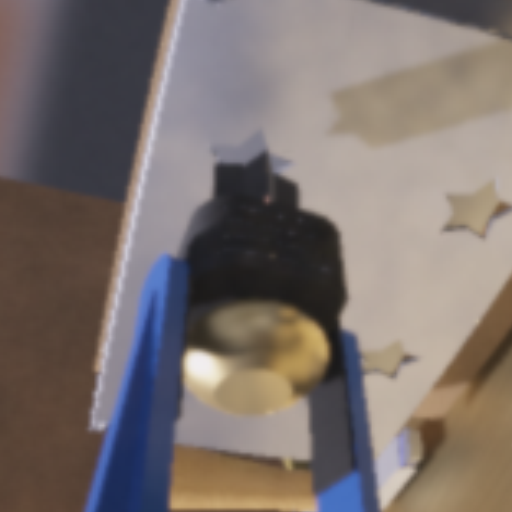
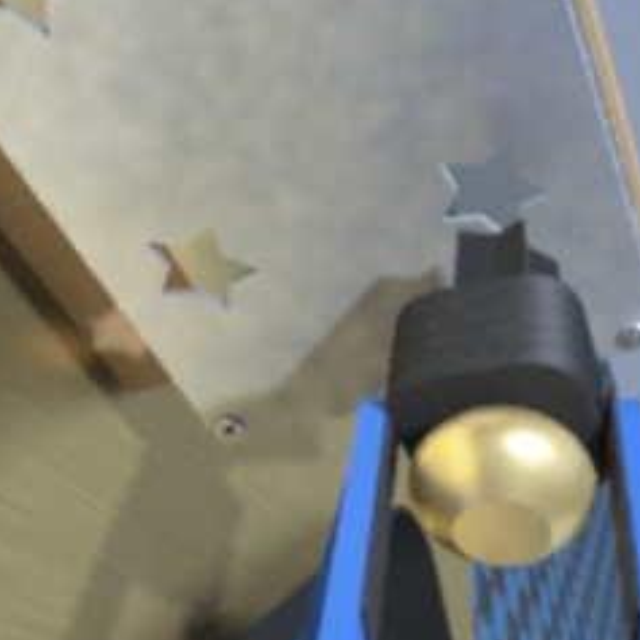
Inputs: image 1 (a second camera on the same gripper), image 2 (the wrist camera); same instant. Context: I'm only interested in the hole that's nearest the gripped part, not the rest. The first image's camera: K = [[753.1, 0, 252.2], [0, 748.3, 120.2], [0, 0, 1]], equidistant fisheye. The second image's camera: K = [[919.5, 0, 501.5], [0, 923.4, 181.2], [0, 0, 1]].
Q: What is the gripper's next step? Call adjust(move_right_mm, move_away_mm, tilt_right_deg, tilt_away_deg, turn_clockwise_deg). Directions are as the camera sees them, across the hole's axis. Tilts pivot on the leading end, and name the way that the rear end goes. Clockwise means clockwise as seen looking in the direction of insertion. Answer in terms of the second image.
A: adjust(-2.0, -4.7, 0, 0, -4)
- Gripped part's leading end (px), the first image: [252, 182]
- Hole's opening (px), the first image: [248, 166]
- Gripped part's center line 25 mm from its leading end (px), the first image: [252, 269]
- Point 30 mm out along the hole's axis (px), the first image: [248, 262]
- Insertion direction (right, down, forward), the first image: [0.00, -0.57, 0.82]
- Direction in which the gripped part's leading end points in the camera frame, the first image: [0.00, -0.57, 0.82]
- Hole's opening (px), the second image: [490, 193]
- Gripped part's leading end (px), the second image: [501, 257]
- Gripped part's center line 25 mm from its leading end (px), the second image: [501, 367]
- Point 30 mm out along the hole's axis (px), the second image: [488, 311]
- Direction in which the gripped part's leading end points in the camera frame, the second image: [0.00, -0.57, 0.82]
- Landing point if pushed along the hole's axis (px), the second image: [501, 215]
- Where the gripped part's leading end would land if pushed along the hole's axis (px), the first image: [252, 148]
